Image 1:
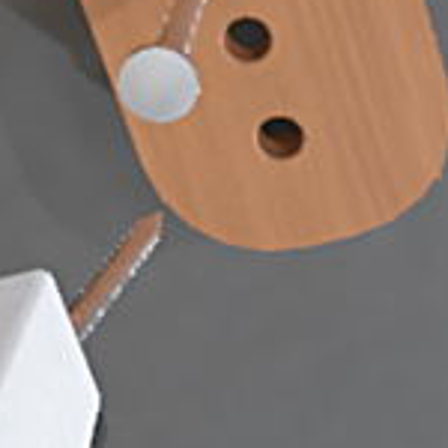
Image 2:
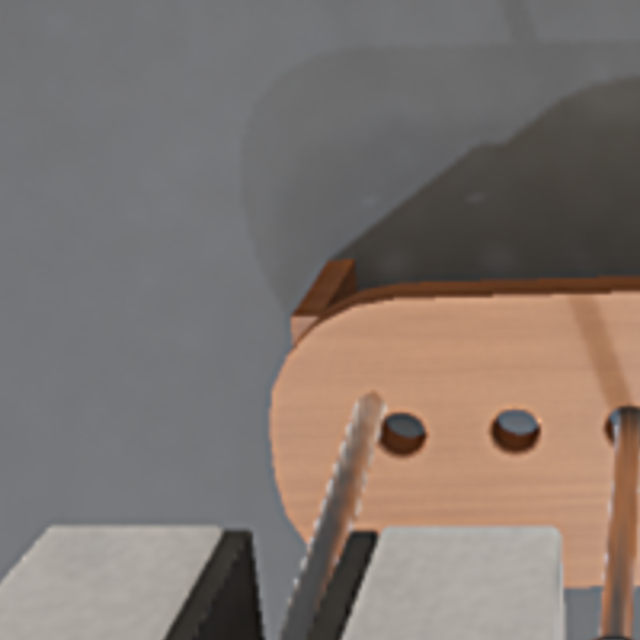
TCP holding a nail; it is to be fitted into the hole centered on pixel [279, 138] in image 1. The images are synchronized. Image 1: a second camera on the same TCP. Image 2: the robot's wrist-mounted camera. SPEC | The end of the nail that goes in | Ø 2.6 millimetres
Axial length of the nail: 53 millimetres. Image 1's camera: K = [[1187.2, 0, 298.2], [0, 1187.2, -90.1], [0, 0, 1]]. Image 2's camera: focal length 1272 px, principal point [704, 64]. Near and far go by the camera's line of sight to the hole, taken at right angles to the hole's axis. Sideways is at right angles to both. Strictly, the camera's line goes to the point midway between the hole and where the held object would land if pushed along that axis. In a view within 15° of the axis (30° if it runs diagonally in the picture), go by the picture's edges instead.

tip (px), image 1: [160, 213]
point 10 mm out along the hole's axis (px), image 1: [273, 186]
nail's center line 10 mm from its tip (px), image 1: [121, 263]
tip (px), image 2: [374, 392]
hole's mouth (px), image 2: [401, 435]
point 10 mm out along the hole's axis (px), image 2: [379, 492]
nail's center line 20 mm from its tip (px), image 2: [347, 485]
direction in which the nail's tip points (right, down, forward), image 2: [-0.15, -0.10, 0.98]
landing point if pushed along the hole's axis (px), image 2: [400, 334]
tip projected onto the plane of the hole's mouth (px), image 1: [176, 157]

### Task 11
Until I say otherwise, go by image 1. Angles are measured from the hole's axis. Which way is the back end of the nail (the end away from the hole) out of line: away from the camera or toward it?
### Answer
Toward it

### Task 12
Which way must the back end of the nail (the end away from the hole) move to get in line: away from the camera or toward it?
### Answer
Away from the camera

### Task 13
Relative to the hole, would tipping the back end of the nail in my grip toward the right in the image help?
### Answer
Yes

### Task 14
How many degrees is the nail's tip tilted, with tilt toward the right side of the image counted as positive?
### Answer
12°

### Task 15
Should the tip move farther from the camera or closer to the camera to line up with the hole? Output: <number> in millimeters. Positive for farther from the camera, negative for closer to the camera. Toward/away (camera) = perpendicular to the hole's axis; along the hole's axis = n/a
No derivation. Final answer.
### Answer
-5

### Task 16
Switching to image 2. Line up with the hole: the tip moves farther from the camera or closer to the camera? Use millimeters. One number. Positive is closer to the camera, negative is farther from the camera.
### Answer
-10

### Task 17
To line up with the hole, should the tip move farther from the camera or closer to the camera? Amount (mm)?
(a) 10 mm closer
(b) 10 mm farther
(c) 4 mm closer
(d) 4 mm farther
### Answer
b
